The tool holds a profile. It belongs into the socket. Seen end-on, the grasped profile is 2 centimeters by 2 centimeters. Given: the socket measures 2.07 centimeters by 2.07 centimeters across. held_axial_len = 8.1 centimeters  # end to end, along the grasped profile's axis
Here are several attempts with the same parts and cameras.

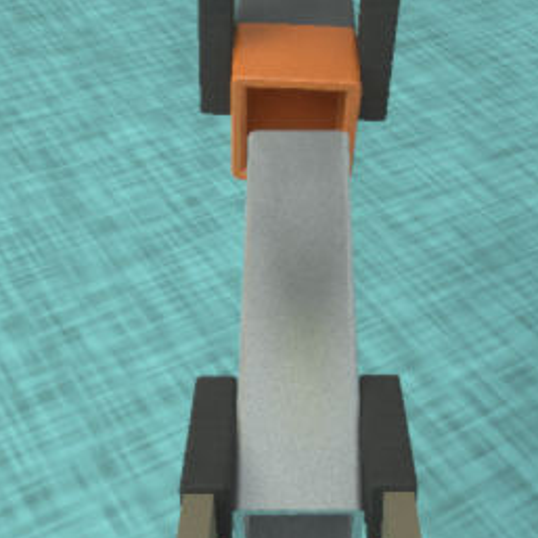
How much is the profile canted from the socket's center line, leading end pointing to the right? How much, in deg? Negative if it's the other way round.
0.4
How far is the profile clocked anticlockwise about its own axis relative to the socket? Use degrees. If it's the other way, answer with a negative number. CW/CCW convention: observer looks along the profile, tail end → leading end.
3.1
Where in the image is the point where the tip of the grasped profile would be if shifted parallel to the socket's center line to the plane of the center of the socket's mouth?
(298, 142)
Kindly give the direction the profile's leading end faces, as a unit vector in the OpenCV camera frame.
[-0.01, -0.82, 0.57]
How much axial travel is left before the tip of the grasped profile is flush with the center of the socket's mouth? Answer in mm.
8.6 mm

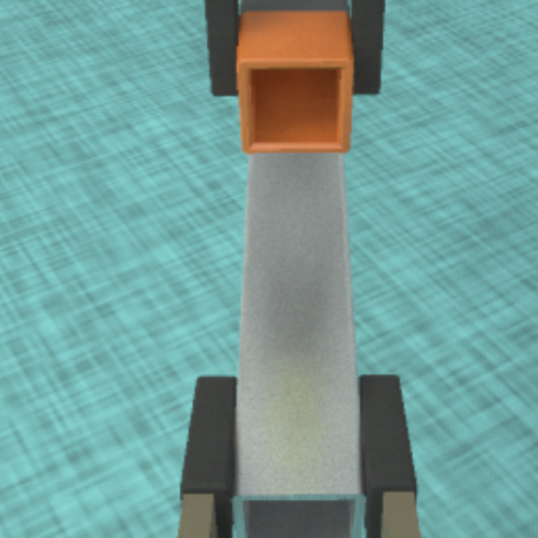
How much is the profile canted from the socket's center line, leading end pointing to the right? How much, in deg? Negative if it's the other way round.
0.0
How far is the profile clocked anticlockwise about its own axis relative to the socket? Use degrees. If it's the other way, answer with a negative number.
0.0
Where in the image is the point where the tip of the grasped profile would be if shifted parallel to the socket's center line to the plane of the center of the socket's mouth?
(295, 109)
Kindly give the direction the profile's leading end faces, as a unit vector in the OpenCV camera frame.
[-0.02, -0.75, 0.66]
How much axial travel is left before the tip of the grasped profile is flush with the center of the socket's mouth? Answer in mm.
29.5 mm

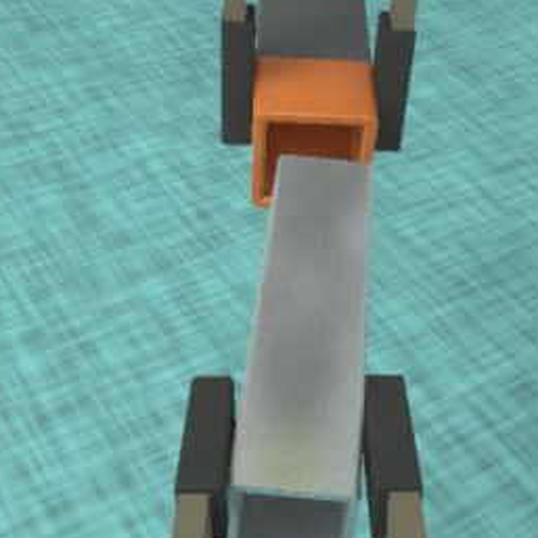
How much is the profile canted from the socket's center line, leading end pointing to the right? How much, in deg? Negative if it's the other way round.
4.8
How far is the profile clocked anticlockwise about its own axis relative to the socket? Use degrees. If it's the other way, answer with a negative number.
-0.1
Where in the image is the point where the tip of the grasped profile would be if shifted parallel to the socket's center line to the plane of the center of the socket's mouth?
(321, 168)
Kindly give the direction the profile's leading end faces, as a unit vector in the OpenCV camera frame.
[0.07, -0.73, 0.67]
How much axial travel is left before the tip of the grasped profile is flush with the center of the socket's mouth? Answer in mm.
9.5 mm

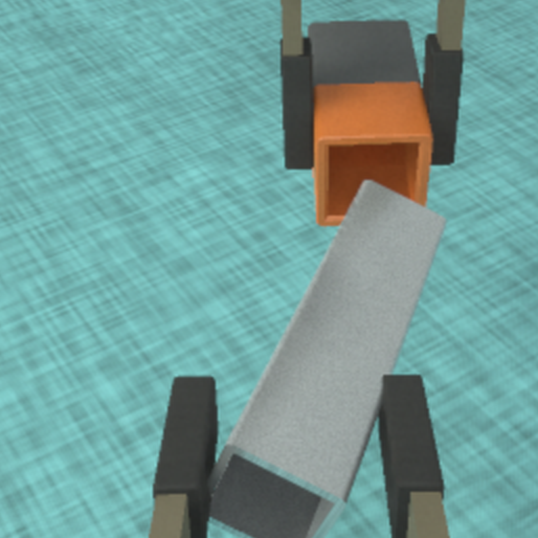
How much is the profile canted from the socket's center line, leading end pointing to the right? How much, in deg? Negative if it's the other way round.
17.5
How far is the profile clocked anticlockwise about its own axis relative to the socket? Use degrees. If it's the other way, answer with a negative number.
-20.4
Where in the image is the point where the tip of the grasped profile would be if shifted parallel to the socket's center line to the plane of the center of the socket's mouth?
(380, 177)
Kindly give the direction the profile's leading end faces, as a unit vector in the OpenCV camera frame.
[0.29, -0.61, 0.74]
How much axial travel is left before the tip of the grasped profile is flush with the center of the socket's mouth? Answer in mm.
19.4 mm

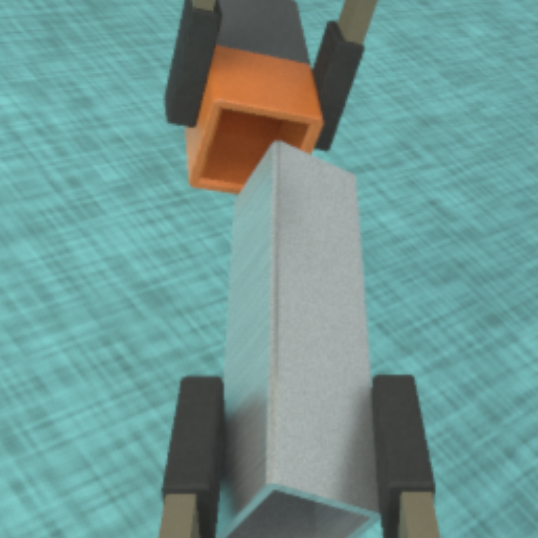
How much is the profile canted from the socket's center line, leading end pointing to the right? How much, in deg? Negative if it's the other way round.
6.3
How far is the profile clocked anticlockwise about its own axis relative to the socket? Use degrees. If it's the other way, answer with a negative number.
-11.7
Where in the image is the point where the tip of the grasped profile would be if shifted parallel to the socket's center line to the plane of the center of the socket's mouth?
(282, 125)
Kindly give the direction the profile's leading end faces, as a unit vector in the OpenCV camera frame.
[-0.02, -0.75, 0.66]
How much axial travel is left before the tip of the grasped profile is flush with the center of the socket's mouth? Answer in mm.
22.5 mm

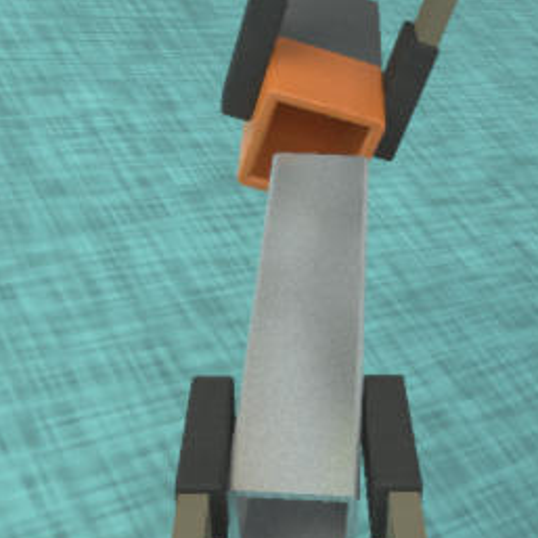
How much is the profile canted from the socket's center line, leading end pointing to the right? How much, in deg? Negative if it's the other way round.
2.2
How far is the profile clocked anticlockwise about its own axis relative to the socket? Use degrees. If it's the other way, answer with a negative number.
17.8
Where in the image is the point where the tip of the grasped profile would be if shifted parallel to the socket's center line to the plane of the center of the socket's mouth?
(321, 165)
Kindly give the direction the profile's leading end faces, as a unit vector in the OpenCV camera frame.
[0.06, -0.75, 0.66]
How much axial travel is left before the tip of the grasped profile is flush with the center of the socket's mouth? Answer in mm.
9.3 mm

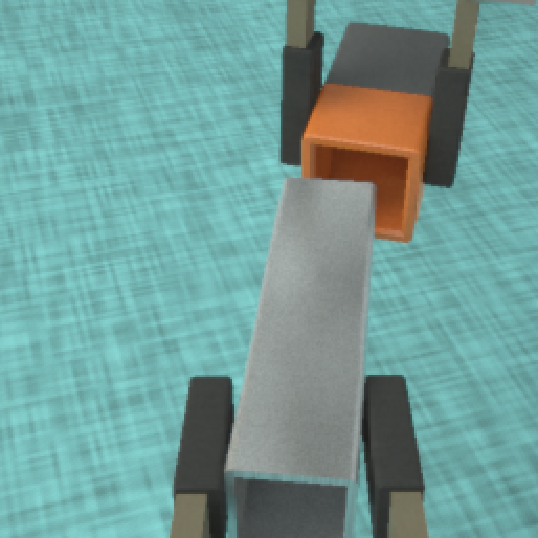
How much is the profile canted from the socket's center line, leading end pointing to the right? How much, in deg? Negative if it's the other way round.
-6.3
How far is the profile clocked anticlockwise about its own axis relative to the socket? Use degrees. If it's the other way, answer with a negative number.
0.0
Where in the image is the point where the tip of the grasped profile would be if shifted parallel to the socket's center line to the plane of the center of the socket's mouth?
(337, 190)
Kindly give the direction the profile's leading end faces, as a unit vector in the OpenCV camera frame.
[0.08, -0.66, 0.75]
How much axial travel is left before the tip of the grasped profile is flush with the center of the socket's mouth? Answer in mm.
10.2 mm
